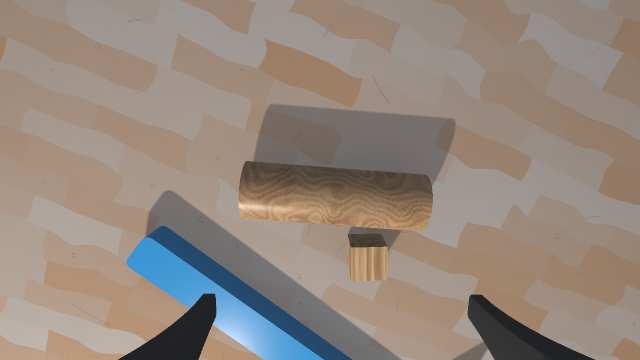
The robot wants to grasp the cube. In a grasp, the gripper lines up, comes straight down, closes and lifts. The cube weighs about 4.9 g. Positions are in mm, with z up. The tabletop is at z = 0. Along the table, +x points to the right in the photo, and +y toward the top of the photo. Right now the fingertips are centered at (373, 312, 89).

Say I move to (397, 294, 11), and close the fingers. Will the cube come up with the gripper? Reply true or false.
true

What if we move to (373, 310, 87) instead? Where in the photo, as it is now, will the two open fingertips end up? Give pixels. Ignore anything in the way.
(217, 307) and (465, 308)
